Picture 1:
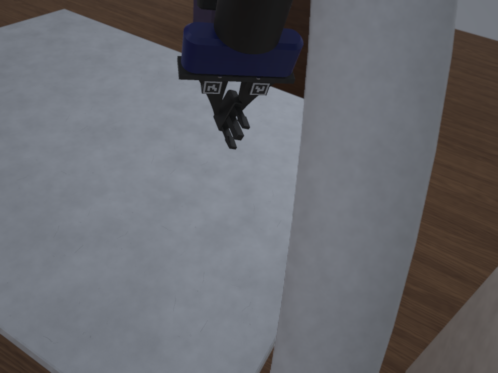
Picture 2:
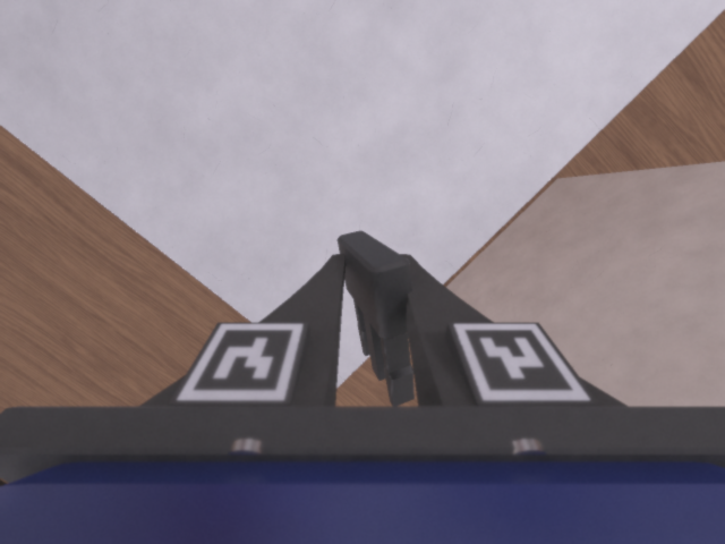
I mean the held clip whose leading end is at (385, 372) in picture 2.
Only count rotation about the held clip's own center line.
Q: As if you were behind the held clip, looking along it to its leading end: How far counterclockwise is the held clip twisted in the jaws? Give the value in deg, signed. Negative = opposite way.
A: +19.0
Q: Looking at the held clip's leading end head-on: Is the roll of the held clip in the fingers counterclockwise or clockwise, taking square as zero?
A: clockwise
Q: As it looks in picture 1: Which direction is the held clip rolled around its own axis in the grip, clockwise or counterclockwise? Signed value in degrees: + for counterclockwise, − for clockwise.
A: -19.0
